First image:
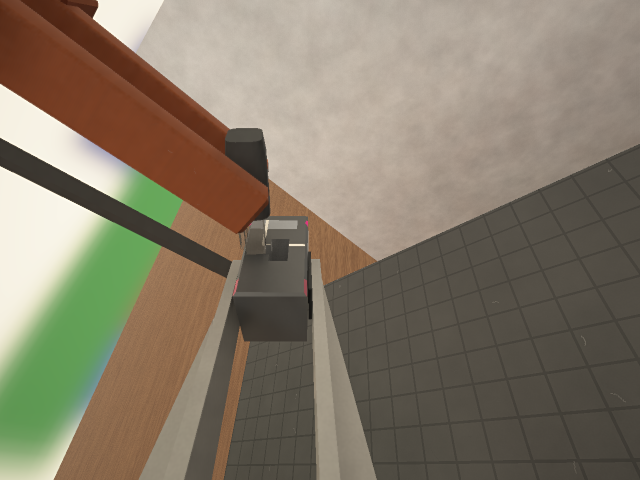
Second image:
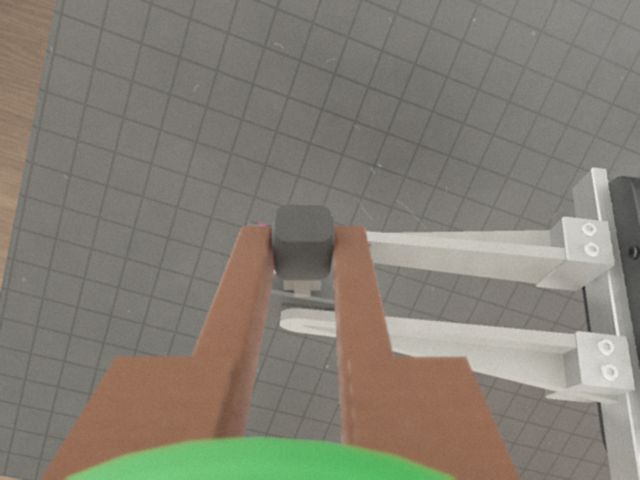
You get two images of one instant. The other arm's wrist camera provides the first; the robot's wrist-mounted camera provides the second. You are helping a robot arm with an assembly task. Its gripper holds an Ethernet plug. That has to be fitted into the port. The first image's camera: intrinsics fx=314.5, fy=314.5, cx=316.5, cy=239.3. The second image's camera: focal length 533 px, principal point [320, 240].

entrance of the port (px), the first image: [279, 249]
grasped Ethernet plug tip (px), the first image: [256, 245]
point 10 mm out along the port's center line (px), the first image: [277, 228]
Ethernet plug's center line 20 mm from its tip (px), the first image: [251, 196]
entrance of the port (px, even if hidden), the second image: [307, 259]
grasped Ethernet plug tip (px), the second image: [302, 280]
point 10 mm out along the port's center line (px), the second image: [311, 247]
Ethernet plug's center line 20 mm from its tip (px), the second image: [302, 255]
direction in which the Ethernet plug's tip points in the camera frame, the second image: [-0.04, 0.43, 0.90]
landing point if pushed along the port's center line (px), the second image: [301, 282]
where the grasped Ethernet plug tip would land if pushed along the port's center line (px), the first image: [257, 248]
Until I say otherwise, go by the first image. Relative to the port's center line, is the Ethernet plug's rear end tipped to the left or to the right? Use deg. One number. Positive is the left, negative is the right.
-1
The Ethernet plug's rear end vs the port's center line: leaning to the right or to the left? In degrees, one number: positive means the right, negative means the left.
1
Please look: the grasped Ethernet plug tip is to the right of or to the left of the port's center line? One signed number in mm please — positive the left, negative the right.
8
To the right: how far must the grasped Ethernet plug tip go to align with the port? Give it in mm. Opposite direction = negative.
8
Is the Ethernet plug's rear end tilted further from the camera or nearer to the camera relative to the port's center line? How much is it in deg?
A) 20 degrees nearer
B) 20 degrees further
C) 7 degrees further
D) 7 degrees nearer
C
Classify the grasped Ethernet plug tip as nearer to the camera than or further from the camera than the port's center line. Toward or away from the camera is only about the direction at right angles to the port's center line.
further
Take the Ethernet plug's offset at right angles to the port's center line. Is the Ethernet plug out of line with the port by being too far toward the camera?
No
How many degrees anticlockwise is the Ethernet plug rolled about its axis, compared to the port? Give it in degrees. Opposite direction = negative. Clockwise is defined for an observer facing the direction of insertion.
7
